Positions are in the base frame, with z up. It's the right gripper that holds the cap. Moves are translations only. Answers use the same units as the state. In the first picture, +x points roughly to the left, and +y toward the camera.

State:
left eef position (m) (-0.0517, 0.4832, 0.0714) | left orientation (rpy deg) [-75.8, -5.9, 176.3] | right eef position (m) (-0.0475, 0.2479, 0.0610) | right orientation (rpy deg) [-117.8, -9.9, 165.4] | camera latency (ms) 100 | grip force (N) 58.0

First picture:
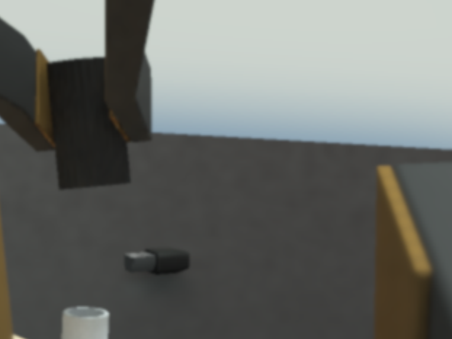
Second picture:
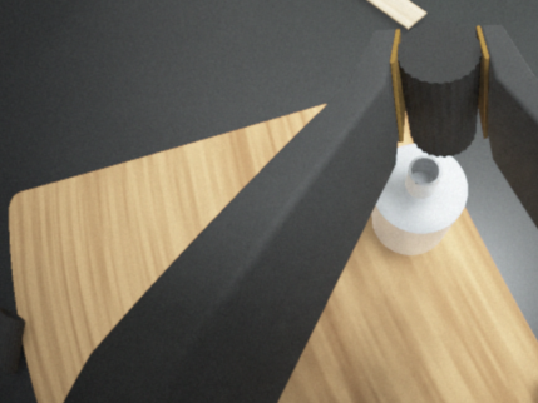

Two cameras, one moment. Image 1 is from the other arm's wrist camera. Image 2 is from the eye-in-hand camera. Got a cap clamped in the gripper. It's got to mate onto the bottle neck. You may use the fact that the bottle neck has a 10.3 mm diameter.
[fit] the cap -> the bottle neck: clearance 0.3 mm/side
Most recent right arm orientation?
[-117.8, -9.9, 165.4]
